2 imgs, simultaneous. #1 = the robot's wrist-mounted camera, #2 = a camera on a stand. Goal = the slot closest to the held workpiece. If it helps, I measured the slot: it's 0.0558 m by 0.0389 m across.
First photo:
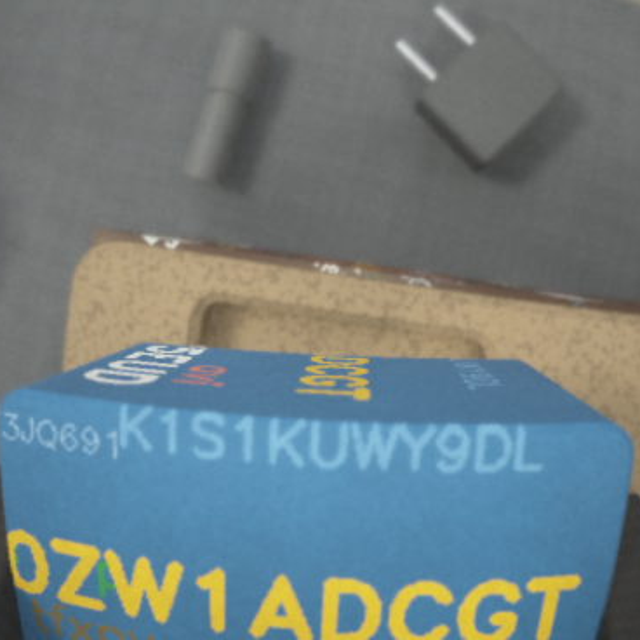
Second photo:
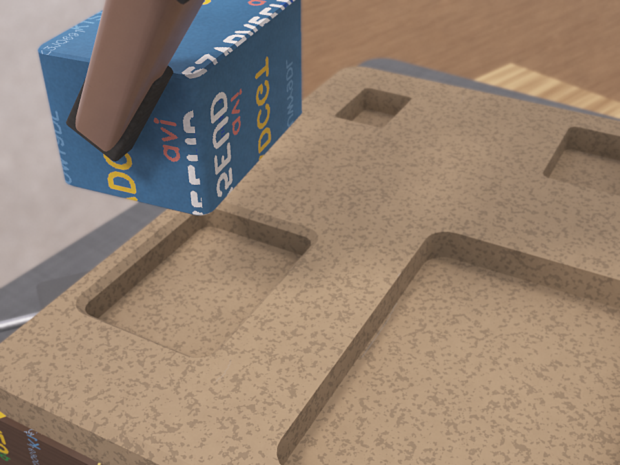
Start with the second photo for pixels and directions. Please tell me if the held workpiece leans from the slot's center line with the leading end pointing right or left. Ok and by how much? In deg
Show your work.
Leading end at [192, 145]
20 mm back along its center line: [184, 68]
If it were straight, that would be at [184, 68]
The difference has a component of 0.0 px right
At about 4.41 px/mm, that's 0.0 / 4.41 = 0.0 mm
Its back end leans asin(0.0 / 20) = 0° that way
So: 0 deg

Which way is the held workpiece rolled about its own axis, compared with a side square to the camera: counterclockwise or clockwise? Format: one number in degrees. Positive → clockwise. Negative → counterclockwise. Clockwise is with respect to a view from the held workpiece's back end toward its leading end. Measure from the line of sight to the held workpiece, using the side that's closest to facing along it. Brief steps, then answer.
Across its leading end, its midline runs from [128, 131] to [259, 159]
Square to the camera, that would run from [115, 151] to [266, 138]
So it's rolled about 32° clockwise
So: 32

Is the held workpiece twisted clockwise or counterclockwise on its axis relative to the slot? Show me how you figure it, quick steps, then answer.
Across its leading end, its midline runs from [128, 131] to [259, 159]
Matched to the slot, that would run from [132, 128] to [255, 162]
So it's rolled about 6° counterclockwise
So: Counterclockwise

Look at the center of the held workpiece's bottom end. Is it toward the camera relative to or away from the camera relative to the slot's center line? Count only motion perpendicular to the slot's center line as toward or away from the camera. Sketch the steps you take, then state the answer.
The second photo: leading end at [192, 145], slot at [203, 267]
The first photo: leading end at [322, 490], slot at [329, 421]
Let g be the gap along the axis, d the offset away from the second photo's camera, and s the offset to the right in the second photo
s ≈ 0.2 mm
In the second photo it looks 30.0 mm out along the axis: 0.79 g + 0.61 d = 30.0
In the first photo it looks 9.5 mm out along the axis: 0.28 g - 0.63 d + 0.72 s = 9.5
Solving: g = 36.8 mm, d = 1.5 mm
So: Away
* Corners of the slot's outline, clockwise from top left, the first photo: [201, 298], [491, 342], [452, 529], [178, 484]
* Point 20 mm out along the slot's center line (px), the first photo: [322, 454]
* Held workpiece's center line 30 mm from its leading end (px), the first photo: [297, 612]
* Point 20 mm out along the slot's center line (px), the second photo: [197, 205]
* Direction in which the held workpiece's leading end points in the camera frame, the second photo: [0.00, 0.82, 0.58]
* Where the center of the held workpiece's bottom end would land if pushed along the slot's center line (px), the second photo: [203, 264]
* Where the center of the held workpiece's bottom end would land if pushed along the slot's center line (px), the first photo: [335, 419]
